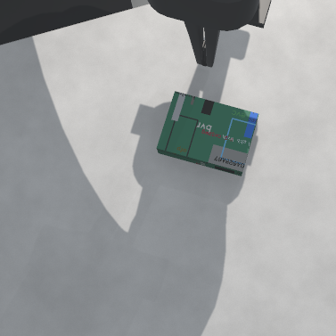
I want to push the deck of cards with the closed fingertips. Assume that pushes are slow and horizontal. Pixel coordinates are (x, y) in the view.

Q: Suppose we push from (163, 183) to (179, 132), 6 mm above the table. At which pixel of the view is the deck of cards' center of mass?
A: (208, 133)

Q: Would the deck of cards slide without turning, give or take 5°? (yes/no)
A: no
